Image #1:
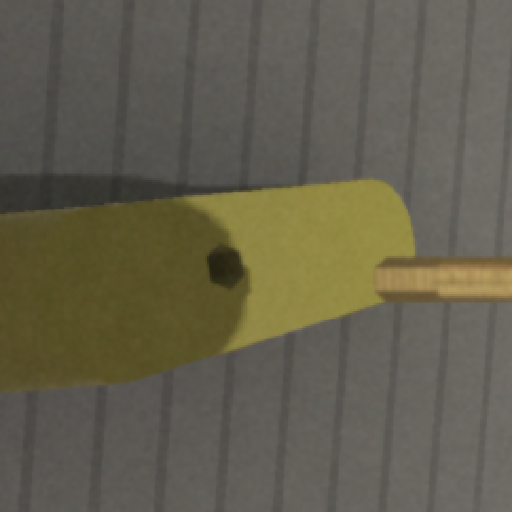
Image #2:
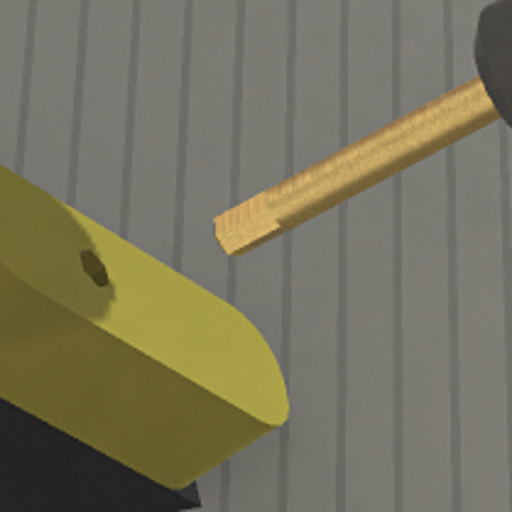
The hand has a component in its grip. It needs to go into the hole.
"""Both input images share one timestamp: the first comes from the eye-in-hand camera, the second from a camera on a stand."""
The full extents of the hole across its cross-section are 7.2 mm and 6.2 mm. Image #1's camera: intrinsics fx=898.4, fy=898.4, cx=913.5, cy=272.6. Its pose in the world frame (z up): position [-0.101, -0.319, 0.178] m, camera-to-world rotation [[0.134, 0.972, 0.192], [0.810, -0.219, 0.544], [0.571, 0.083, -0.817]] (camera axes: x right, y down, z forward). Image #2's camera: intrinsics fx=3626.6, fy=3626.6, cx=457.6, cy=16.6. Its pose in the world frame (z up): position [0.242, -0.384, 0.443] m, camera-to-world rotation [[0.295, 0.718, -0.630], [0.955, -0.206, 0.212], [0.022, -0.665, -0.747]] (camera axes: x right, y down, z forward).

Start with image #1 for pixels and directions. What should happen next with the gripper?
Swing the component's back end 5° toward the top of the picture and 3° to the near side, pivoting on its leading end. Roll it 9° counterclockwise, as seen from its back end. Shift the component 0.004 m toward the top of the picture and 0.006 m to the near side. Then slide it straight in.
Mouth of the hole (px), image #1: [225, 266]
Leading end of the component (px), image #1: [383, 279]
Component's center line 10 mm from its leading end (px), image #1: [448, 279]
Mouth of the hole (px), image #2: [94, 268]
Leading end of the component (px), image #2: [225, 238]
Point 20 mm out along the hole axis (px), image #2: [196, 199]
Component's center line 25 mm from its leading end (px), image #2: [362, 164]
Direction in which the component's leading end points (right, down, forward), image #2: [-0.83, 0.45, 0.34]
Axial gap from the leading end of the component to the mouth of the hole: 0.020 m
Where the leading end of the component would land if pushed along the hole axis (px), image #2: [123, 306]
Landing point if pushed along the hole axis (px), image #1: [260, 289]
